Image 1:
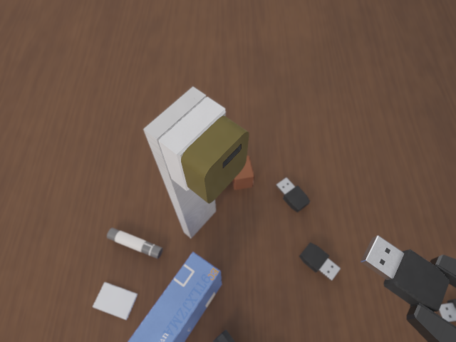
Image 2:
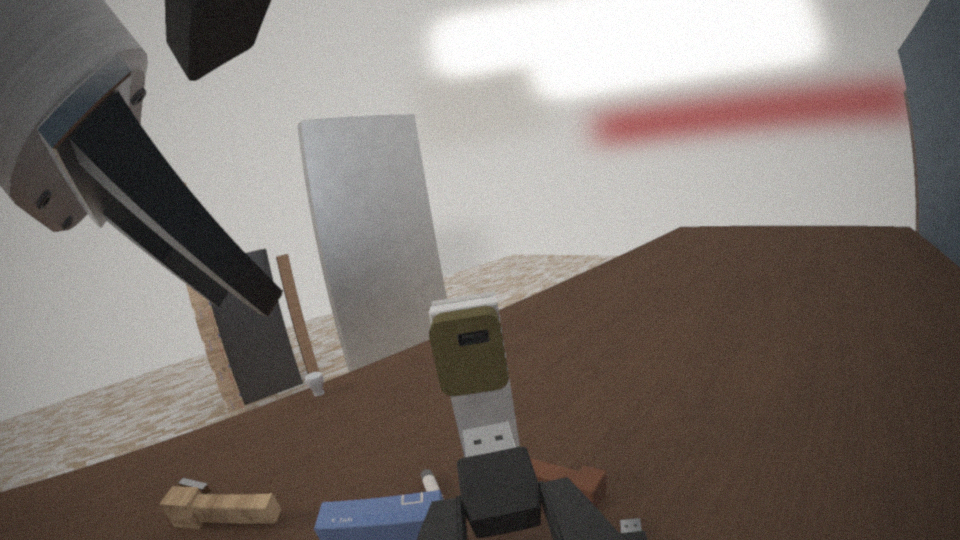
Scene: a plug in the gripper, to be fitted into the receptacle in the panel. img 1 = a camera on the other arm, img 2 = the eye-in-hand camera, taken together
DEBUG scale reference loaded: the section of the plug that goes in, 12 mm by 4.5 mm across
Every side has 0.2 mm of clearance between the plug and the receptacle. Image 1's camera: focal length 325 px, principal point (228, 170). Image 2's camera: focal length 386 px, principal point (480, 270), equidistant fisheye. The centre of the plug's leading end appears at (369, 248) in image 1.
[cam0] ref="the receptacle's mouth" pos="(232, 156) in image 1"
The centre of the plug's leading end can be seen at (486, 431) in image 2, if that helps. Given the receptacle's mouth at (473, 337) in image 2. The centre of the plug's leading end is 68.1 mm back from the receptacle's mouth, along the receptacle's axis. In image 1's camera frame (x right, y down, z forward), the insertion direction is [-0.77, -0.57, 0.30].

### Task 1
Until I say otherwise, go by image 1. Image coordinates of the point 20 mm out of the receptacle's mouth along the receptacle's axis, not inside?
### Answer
(267, 181)
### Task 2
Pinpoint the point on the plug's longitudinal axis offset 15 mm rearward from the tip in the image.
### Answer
(402, 271)
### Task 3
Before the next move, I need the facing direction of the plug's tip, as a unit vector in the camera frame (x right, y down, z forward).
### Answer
[-0.81, -0.57, 0.15]
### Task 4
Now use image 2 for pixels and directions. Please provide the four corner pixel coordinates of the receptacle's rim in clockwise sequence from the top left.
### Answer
(457, 334), (487, 330), (489, 341), (459, 345)
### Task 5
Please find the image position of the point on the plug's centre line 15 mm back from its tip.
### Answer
(495, 472)
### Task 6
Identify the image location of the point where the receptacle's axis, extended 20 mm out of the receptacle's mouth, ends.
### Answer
(473, 356)
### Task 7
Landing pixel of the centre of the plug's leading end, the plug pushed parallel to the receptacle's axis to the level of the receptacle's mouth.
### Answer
(480, 339)
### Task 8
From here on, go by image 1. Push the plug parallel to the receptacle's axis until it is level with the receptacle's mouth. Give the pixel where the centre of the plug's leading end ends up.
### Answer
(235, 153)
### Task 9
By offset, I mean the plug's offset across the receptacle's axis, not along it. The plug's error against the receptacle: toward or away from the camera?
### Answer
Away
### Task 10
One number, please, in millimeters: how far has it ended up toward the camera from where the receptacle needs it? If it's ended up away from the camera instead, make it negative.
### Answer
-2.2 mm
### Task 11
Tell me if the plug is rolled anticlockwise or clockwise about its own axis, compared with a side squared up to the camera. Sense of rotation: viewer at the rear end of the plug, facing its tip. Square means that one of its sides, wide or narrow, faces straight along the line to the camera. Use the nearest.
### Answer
clockwise
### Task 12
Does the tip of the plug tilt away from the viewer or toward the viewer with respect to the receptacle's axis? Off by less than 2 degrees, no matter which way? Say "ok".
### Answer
toward
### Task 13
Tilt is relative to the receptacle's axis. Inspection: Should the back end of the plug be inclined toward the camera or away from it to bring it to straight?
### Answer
The back end should be inclined 9° toward the camera.
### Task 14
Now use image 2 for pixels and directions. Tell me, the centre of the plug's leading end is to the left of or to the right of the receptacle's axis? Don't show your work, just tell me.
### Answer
right
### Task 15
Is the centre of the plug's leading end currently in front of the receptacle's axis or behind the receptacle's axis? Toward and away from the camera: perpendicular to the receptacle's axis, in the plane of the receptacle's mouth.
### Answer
behind
